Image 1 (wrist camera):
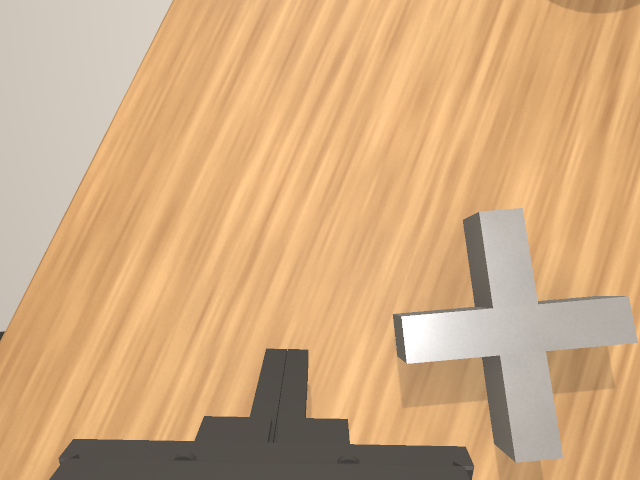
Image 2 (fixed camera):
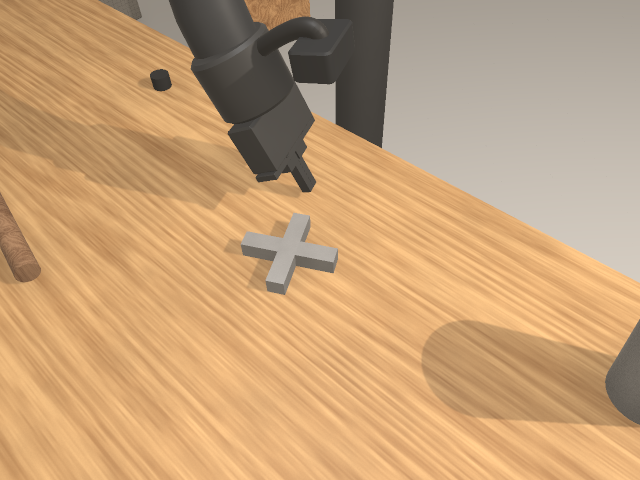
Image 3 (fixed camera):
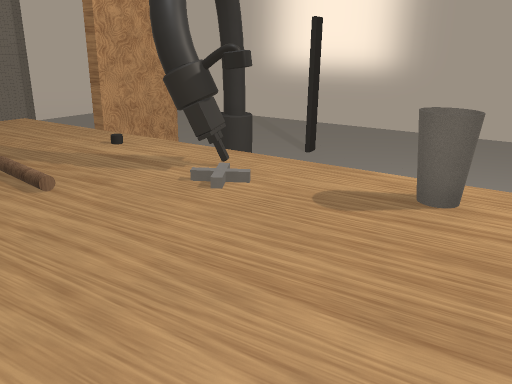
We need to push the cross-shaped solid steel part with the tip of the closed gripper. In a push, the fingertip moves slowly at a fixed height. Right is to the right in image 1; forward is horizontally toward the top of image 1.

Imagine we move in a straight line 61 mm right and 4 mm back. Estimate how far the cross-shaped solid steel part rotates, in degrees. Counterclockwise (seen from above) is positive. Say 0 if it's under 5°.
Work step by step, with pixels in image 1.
The push goes from (287, 358) to (464, 370).
In image 1, it goes mostly right.
The center of mass is at (508, 327).
The push's line passes below the center of mass.
Pushing right, below the center of mass, turns it counterclockwise.
Answer: 14

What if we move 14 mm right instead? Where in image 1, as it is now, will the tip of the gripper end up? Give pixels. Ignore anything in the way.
(327, 358)
